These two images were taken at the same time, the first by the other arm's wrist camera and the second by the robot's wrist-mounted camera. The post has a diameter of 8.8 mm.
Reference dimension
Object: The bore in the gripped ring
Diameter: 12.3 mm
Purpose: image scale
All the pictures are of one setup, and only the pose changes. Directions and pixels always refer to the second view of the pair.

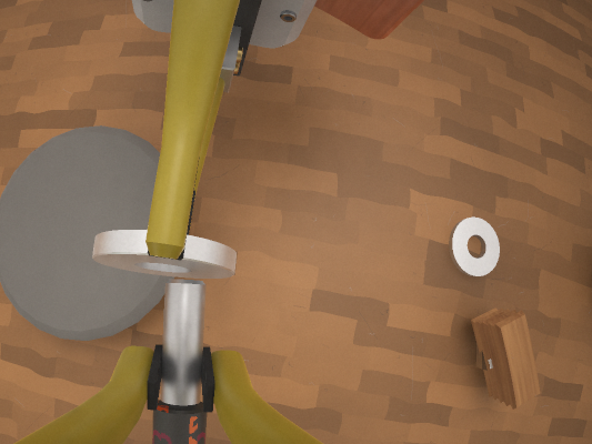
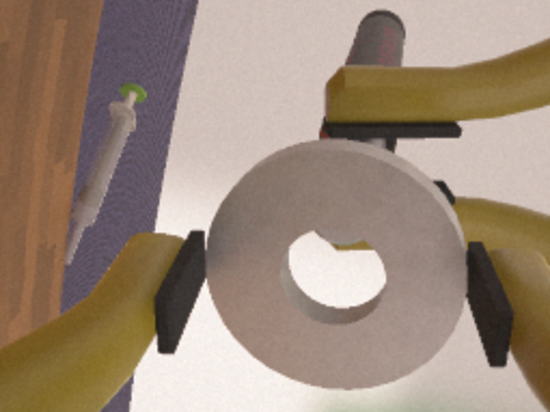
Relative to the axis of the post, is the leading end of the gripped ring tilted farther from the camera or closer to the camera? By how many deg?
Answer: farther, 3°

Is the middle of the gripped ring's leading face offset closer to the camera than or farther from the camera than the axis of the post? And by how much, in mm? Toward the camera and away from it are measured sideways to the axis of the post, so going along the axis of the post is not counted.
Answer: farther, 5.0 mm
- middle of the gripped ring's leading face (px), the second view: [338, 262]

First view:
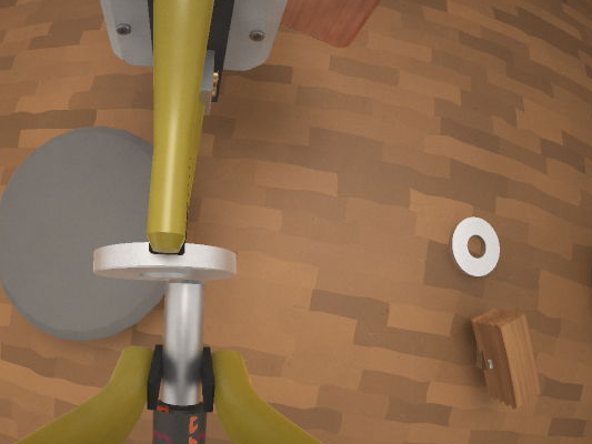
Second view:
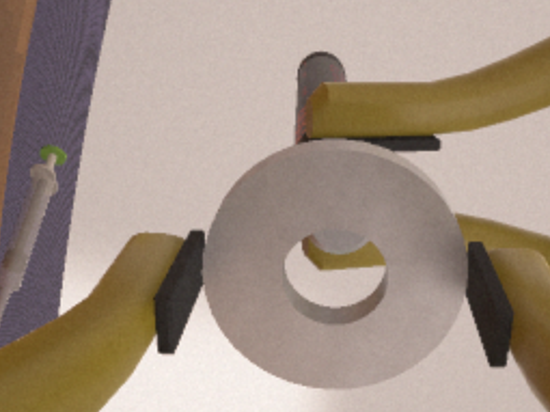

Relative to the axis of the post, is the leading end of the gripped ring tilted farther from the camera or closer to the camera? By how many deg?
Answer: closer, 1°

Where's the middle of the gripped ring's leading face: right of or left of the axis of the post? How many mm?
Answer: left, 1.2 mm

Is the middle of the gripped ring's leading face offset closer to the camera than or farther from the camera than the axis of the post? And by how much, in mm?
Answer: farther, 4.6 mm
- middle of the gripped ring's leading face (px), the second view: [335, 262]

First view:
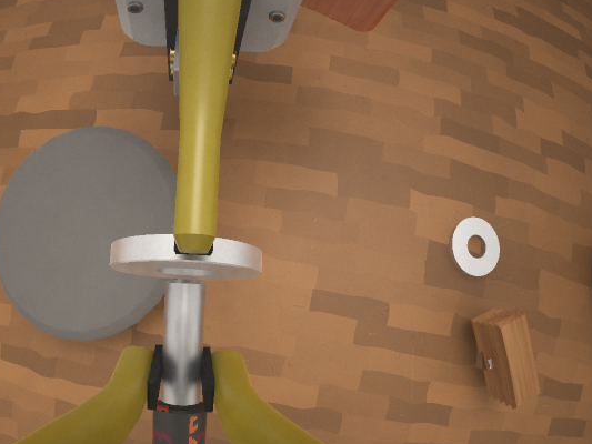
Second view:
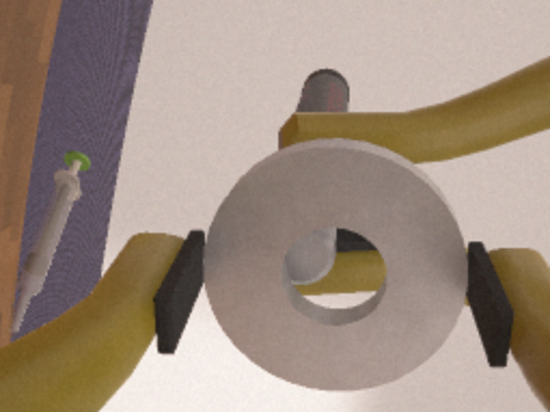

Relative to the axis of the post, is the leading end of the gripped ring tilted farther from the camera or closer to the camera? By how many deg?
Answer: 0°

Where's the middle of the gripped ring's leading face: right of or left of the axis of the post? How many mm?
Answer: right, 4.6 mm
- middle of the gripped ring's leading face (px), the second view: [336, 262]

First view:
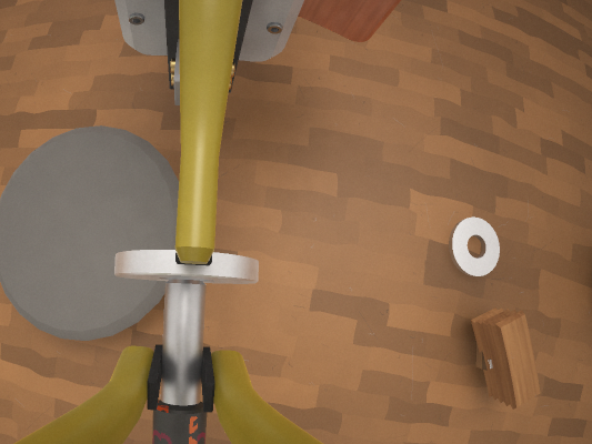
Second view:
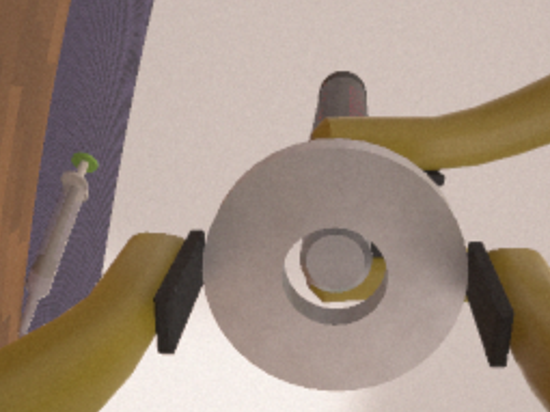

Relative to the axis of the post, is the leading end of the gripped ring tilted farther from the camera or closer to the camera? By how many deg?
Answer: 0°

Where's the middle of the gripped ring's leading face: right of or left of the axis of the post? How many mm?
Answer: 0.0 mm

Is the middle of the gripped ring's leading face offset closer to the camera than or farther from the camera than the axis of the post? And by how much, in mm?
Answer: 0.0 mm
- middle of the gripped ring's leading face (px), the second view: [335, 262]
